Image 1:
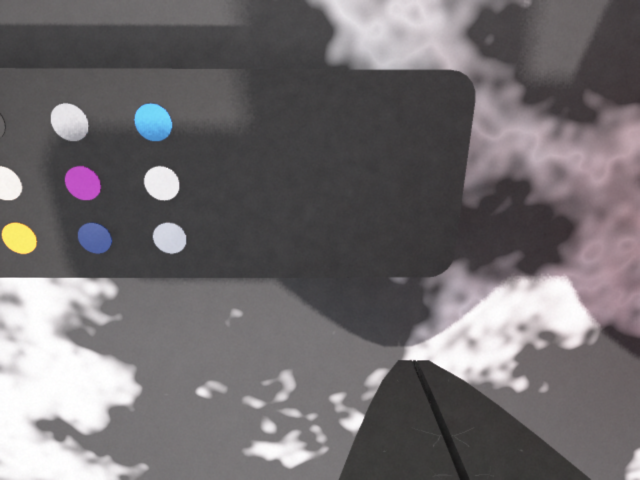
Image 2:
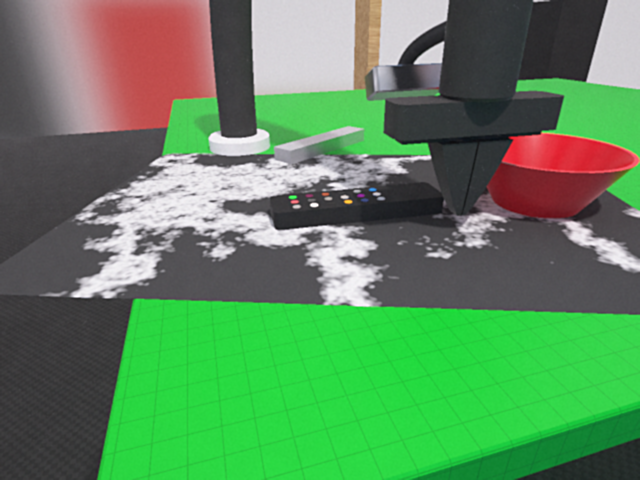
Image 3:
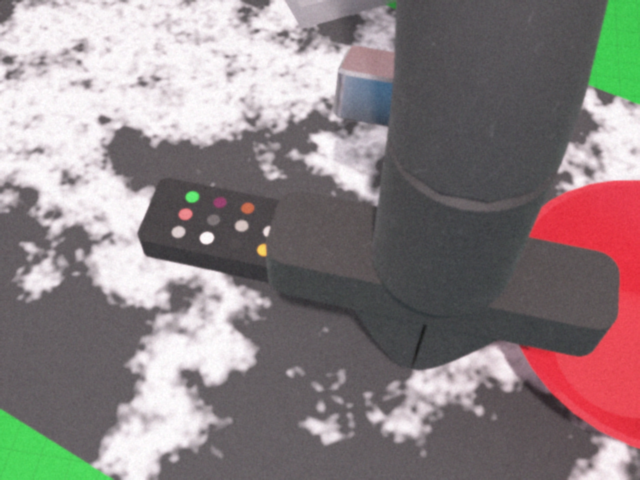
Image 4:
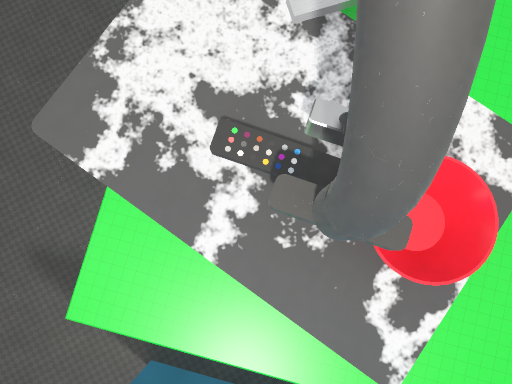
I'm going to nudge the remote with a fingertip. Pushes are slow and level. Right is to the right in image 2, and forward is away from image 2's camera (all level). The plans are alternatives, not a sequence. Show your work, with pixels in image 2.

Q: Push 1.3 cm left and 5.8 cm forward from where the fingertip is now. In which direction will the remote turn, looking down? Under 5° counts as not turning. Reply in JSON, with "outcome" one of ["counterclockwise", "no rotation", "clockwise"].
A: Center of mass: (356, 204)
Path: (457, 213) to (427, 190)
Looking along the push, its line passes 7.6 cm right of the center of mass.
Pushing on the right turns it counterclockwise.
Answer: {"outcome": "counterclockwise"}

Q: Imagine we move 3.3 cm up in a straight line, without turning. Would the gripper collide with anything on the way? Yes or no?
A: Path of the gripper's tip: (457, 213) to (462, 177)
Height above the table: 1.4 cm to 4.7 cm
Nothing is in the way.
Answer: No

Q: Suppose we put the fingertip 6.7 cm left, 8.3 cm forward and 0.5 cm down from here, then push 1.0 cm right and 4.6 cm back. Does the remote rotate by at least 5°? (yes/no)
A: Center of mass: (356, 204)
Path: (370, 186) to (386, 203)
Looking along the push, its line passes 2.8 cm left of the center of mass.
Pushing on the left turns it clockwise.
Answer: yes

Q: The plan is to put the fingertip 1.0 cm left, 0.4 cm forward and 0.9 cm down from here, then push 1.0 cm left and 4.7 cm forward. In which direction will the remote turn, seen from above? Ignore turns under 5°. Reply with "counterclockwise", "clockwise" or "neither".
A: Center of mass: (356, 204)
Path: (443, 220) to (420, 201)
Looking along the push, its line passes 6.7 cm right of the center of mass.
Pushing on the right turns it counterclockwise.
Answer: counterclockwise

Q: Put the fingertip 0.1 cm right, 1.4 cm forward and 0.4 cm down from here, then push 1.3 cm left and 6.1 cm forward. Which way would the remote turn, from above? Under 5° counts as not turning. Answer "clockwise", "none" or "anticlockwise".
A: Center of mass: (356, 204)
Path: (453, 211) to (424, 188)
Looking along the push, its line passes 8.0 cm right of the center of mass.
Pushing on the right turns it counterclockwise.
Answer: anticlockwise

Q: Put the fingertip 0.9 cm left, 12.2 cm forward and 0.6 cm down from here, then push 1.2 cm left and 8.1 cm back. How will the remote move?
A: Center of mass: (356, 204)
Path: (417, 175) to (422, 202)
Looking along the push, its line passes 6.3 cm left of the center of mass.
Pushing on the left turns it clockwise.
Answer: It slides, and turns clockwise by about 20° (seen from above).
